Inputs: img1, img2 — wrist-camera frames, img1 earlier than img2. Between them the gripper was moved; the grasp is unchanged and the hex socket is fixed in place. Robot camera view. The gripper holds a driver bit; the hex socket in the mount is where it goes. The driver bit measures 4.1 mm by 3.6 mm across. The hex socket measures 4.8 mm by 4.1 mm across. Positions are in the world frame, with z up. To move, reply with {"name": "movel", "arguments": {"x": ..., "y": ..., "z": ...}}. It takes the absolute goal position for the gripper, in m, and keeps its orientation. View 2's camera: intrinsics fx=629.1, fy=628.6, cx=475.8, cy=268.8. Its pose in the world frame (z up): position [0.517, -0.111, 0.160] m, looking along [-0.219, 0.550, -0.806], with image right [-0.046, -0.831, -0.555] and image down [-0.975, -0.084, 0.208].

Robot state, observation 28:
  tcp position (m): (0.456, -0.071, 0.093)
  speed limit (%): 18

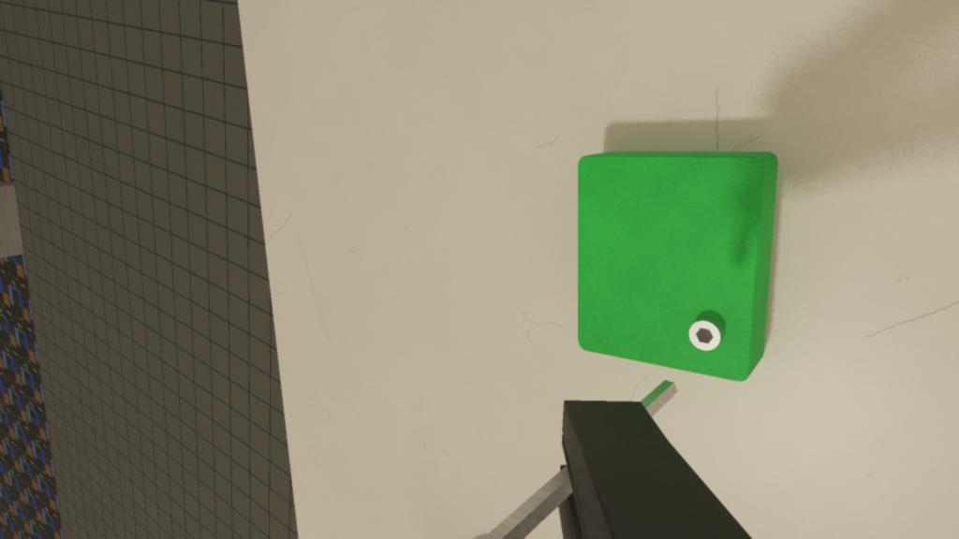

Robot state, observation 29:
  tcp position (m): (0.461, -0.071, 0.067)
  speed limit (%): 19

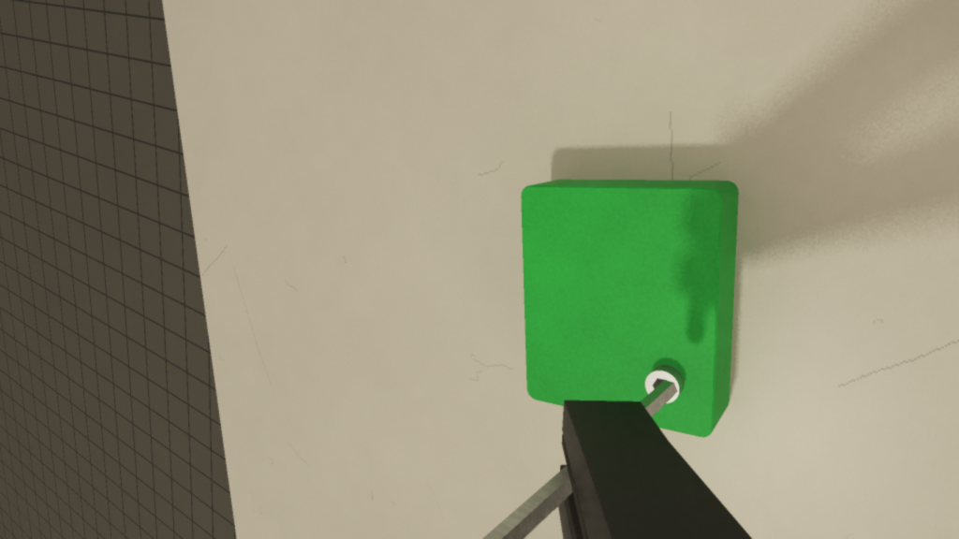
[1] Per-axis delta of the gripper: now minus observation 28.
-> (0.005, 0.000, -0.026)

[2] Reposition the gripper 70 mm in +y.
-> {"name": "movel", "arguments": {"x": 0.461, "y": -0.001, "z": 0.067}}
